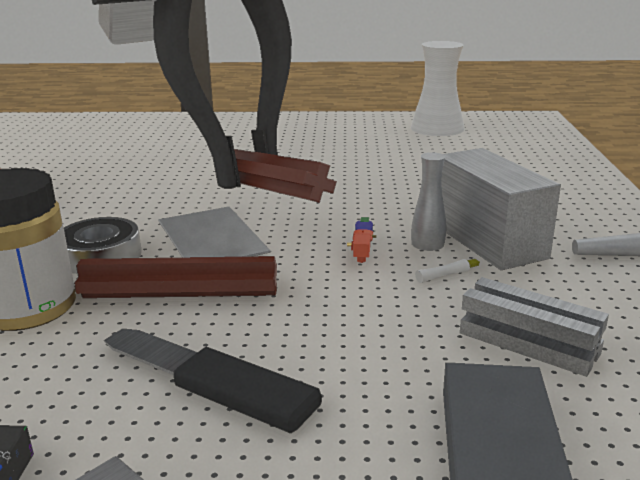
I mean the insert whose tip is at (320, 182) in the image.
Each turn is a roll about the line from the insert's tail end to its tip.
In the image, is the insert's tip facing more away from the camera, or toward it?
toward
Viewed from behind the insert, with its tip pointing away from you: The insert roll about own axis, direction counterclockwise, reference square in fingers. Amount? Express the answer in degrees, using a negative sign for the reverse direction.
27.2
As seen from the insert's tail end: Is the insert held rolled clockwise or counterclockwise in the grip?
counterclockwise
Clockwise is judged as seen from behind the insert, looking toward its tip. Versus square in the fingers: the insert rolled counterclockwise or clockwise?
counterclockwise
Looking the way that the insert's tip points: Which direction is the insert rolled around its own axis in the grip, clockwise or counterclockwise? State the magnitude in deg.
counterclockwise, 27.2°
